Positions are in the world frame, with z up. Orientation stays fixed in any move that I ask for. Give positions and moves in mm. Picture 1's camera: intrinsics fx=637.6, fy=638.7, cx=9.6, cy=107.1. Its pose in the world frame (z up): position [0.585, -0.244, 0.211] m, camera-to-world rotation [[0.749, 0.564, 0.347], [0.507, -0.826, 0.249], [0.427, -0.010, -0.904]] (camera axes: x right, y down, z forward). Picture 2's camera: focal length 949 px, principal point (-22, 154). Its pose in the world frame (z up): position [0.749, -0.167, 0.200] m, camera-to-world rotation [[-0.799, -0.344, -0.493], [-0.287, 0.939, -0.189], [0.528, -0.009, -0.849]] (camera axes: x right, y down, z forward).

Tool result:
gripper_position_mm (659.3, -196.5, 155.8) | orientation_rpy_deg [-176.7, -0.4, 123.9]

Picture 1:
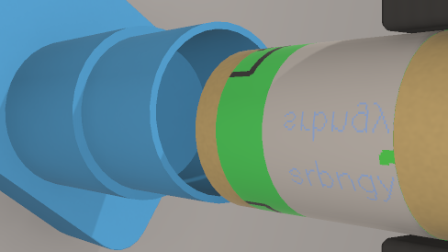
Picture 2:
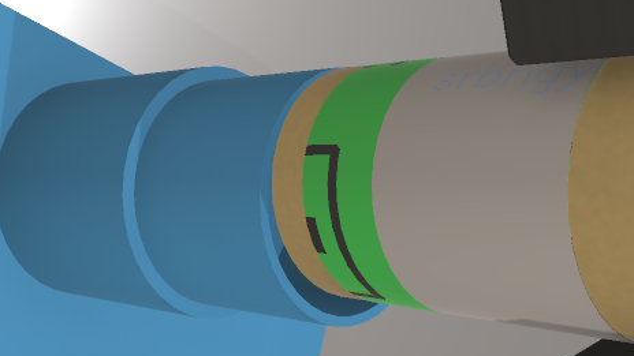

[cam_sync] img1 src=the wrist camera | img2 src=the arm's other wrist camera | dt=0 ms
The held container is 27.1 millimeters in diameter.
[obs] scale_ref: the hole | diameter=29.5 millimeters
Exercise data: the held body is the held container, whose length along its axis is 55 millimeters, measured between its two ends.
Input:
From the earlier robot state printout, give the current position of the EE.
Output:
(659.3, -196.5, 155.8)
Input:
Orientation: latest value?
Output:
[-176.7, -0.4, 123.9]
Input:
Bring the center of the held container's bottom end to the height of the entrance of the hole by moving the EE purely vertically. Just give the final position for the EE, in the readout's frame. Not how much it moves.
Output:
(659.3, -196.5, 154.1)
